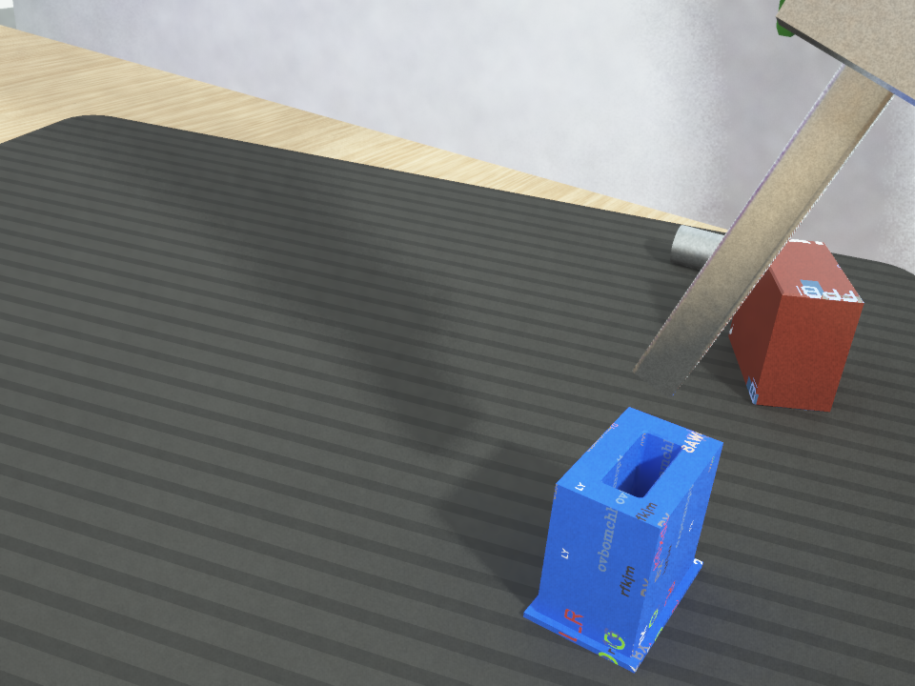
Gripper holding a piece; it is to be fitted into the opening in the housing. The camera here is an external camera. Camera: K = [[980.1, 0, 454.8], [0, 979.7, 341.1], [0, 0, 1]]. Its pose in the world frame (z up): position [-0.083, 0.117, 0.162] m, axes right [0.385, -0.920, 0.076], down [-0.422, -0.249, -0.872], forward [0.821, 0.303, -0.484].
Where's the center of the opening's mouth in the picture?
[643, 462]
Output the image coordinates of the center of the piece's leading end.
[670, 361]
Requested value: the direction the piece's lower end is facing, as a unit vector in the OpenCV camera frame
[-0.38, 0.72, 0.58]
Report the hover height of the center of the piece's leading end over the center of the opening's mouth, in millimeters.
26.1 mm
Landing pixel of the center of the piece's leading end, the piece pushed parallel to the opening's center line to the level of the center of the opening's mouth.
[648, 464]
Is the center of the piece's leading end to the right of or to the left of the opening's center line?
right
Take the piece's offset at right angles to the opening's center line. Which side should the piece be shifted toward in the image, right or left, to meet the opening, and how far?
Left, 1.2 mm
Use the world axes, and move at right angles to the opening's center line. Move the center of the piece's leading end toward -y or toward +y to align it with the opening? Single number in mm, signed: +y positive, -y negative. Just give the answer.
1.2
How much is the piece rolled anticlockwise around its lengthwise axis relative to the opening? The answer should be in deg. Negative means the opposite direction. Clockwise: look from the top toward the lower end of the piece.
2
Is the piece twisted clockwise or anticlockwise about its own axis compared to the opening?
anticlockwise
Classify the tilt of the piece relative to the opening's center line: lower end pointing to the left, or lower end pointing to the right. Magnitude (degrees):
left, 20°
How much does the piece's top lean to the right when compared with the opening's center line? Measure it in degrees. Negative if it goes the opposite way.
20
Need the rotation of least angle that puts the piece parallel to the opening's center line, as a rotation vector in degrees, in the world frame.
[-20, 2, 0]
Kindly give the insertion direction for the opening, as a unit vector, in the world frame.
[0.00, 0.00, -1.00]
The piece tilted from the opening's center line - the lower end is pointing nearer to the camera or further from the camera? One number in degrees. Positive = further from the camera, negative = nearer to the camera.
4
